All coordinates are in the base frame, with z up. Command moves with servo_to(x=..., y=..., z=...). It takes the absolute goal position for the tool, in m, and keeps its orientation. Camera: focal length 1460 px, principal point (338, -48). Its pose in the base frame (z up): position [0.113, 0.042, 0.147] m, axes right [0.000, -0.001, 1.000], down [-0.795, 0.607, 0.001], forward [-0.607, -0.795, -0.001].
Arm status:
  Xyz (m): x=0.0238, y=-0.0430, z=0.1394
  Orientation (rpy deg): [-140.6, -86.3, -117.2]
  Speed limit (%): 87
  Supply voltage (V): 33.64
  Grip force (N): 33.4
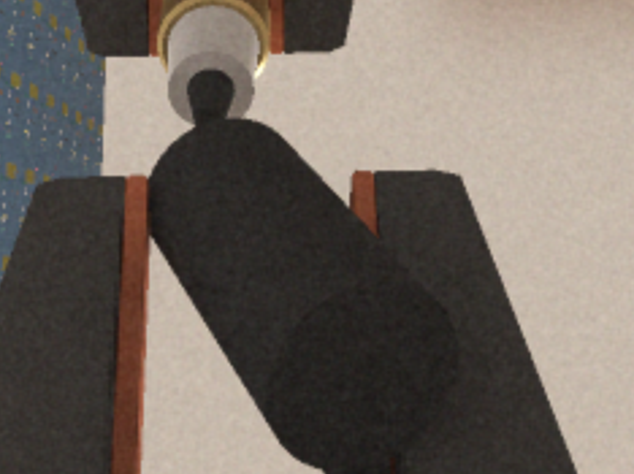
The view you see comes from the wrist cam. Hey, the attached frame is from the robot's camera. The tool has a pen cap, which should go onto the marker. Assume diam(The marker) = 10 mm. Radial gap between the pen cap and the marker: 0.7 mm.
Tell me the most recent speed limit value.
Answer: 87%

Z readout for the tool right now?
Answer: 0.1394

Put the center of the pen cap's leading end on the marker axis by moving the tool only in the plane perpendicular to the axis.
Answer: servo_to(x=0.0201, y=-0.0418, z=0.1376)
